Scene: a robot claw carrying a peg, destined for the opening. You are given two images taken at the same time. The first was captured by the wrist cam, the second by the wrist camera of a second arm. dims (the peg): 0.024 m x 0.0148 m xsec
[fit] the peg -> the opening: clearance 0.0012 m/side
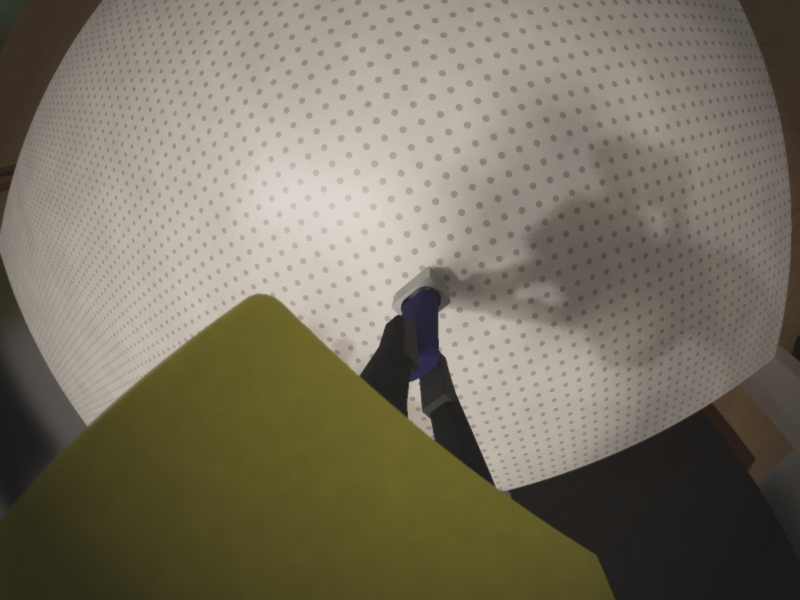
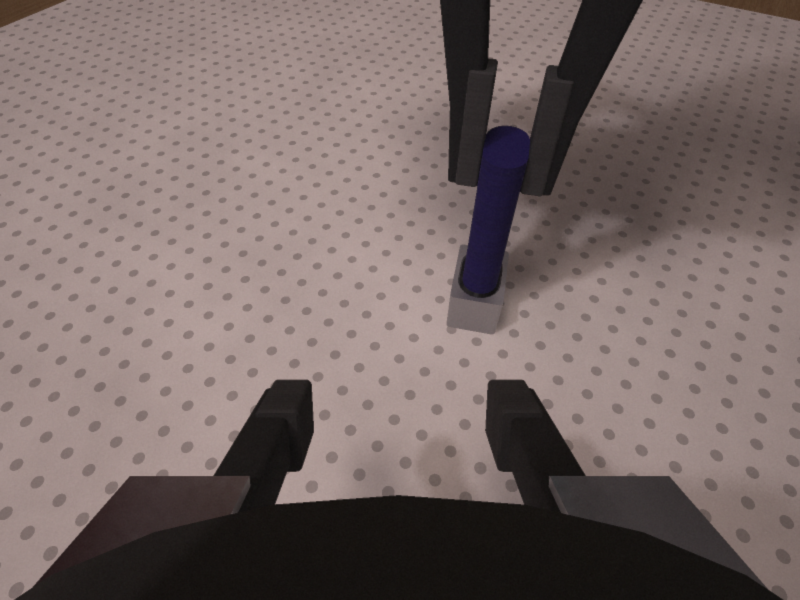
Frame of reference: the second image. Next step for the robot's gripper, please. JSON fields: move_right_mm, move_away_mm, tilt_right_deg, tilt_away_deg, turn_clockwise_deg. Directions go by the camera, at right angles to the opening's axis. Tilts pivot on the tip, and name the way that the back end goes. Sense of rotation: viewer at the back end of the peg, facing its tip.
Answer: {"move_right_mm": -0.1, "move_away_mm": 0.3, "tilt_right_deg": 0, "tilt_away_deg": 0, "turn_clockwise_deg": 0}
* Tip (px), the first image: (420, 305)
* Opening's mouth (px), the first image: (420, 304)
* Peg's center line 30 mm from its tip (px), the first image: (418, 328)
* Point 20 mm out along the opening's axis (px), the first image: (419, 318)
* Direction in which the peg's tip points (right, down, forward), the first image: [0.10, -0.39, 0.91]
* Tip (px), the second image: (481, 272)
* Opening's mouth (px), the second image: (480, 273)
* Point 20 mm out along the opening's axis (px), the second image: (487, 241)
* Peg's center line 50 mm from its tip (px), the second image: (499, 179)
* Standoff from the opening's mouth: 0.0011 m
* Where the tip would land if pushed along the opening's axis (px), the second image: (480, 273)
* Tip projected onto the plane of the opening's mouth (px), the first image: (420, 304)
